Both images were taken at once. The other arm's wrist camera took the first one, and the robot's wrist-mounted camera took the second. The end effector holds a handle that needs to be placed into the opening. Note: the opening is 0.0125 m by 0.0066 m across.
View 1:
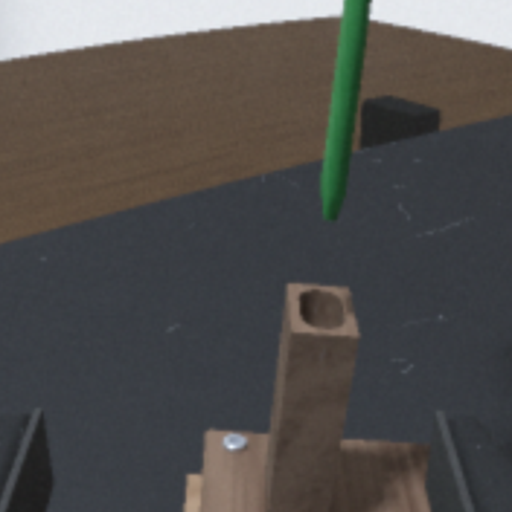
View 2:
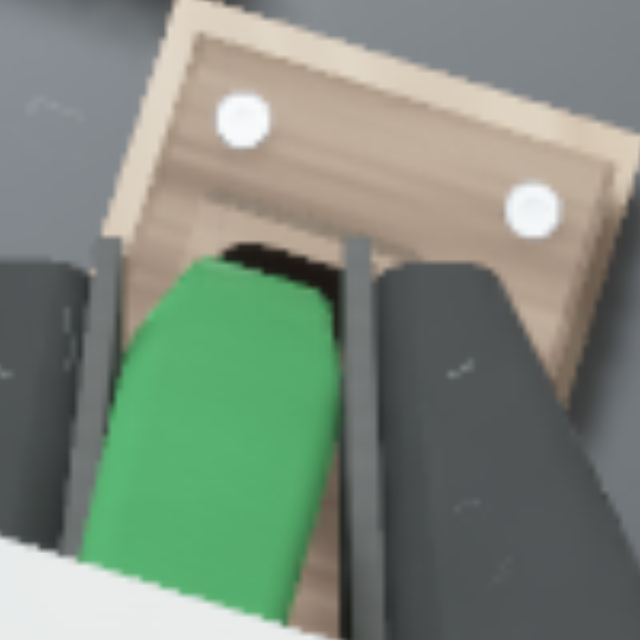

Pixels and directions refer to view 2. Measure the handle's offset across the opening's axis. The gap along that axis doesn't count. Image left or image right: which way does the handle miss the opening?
Image left
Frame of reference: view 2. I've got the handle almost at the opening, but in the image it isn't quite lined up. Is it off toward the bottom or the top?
top
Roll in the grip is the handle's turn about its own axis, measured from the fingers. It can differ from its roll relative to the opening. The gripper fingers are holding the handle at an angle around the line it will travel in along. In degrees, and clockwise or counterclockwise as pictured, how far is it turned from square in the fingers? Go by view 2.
17 degrees, clockwise
